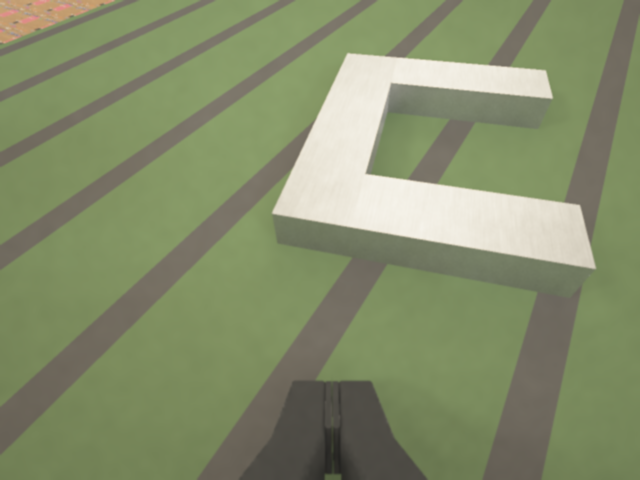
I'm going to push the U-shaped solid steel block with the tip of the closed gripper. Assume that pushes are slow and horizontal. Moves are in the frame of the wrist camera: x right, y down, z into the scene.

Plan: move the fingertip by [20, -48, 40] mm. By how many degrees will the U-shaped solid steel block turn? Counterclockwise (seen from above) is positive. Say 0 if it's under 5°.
0
